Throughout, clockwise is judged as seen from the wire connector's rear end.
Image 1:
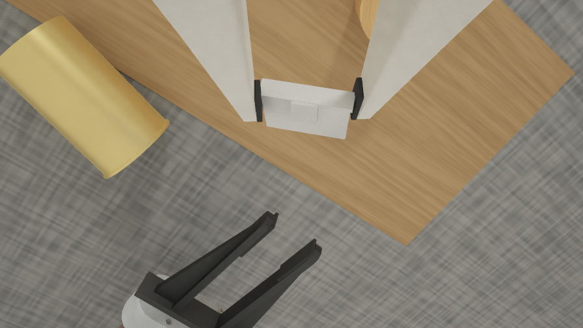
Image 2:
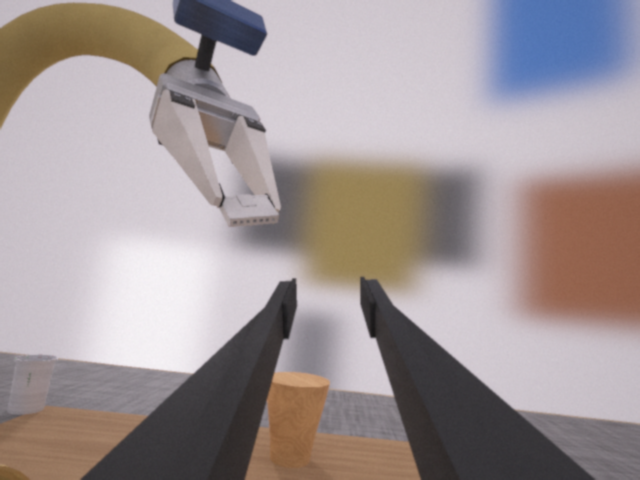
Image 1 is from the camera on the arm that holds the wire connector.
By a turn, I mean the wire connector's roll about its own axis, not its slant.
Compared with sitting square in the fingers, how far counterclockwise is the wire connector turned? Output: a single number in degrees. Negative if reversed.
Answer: -14
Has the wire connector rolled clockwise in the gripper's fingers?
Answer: Yes
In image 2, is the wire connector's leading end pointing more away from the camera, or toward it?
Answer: Toward
